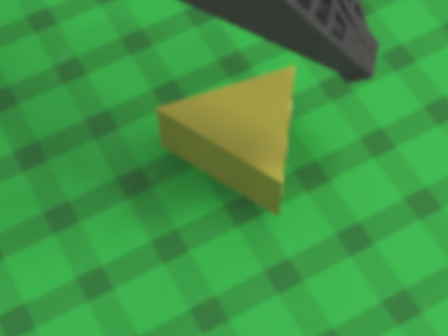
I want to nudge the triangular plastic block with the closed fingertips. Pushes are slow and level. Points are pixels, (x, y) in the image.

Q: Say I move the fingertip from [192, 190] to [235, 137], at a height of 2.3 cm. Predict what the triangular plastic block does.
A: It slides along with almost no turn.
